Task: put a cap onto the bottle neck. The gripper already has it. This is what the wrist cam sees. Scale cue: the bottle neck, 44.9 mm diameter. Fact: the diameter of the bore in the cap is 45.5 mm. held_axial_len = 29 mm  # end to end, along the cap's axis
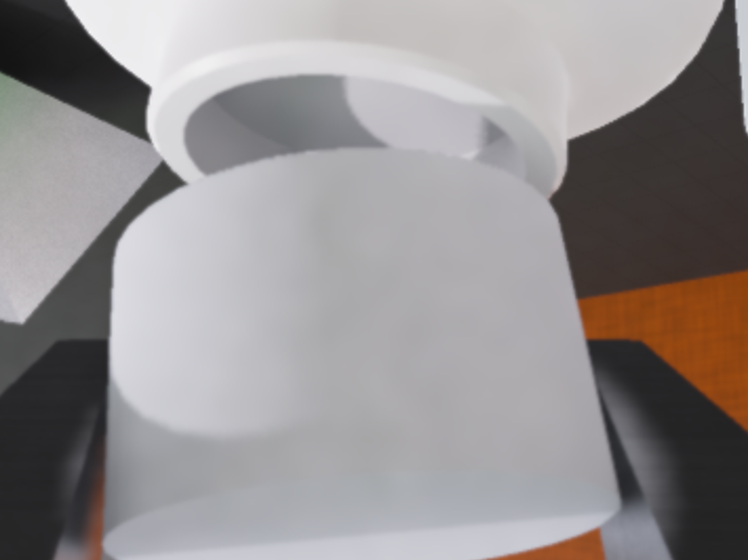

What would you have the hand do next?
Swing the cap's tail end 11° to the left and 5° further from the camera, pivoting on its leading end. Shift the cap 10 mm nearer to the camera. Then slide it straight on.
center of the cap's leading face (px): (337, 261)
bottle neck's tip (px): (351, 165)
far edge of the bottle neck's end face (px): (341, 239)
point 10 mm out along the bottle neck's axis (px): (340, 251)
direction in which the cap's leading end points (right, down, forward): [-0.07, -0.85, 0.53]
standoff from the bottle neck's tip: 8 mm
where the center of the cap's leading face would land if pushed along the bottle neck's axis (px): (345, 201)
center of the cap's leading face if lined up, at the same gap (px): (343, 229)
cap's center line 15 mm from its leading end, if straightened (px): (320, 393)
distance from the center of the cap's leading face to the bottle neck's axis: 10 mm
